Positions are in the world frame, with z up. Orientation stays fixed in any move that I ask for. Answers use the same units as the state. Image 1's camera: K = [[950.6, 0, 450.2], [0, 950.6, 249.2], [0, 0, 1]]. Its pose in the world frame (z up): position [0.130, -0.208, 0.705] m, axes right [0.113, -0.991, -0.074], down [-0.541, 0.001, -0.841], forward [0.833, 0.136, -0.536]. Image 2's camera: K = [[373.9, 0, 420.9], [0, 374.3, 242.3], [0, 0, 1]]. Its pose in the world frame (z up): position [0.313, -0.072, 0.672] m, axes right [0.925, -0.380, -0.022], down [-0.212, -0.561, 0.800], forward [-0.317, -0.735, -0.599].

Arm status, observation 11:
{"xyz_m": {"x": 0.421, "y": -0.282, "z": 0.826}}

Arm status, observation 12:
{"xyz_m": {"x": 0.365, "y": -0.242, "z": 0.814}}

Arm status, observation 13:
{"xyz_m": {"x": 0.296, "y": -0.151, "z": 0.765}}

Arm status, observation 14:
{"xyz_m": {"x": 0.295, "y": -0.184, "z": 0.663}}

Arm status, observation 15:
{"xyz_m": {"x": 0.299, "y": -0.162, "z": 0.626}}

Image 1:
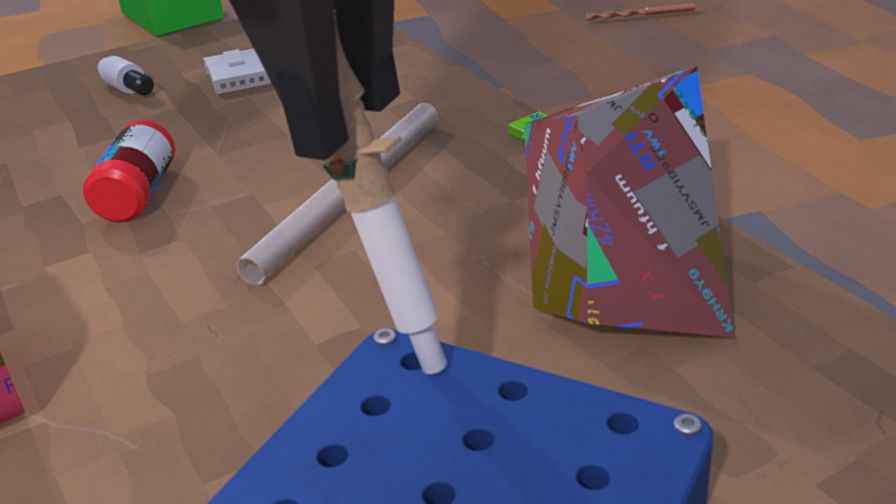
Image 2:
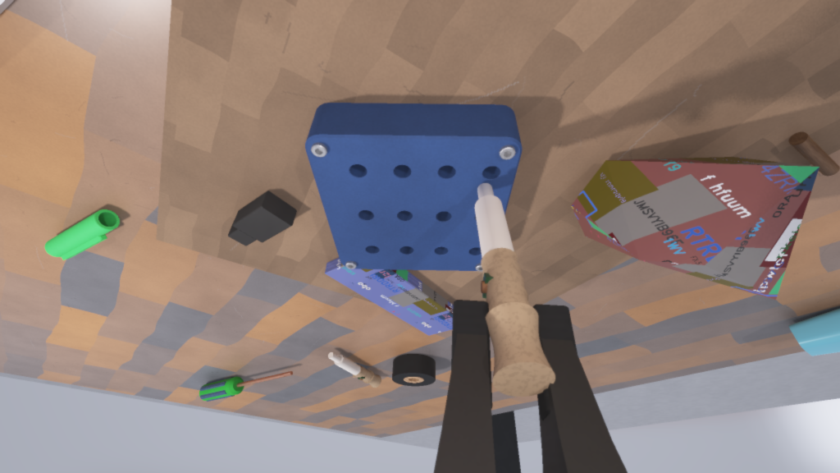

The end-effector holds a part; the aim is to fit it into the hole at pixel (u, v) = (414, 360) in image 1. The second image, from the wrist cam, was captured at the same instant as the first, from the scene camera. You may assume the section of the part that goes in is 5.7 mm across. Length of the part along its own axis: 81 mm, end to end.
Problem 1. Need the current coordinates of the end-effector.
{"x": 0.299, "y": -0.162, "z": 0.626}

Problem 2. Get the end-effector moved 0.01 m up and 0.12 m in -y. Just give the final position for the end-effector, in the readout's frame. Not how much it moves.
{"x": 0.299, "y": -0.282, "z": 0.636}

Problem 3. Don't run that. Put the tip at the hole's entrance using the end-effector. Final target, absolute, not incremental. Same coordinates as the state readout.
{"x": 0.303, "y": -0.157, "z": 0.624}
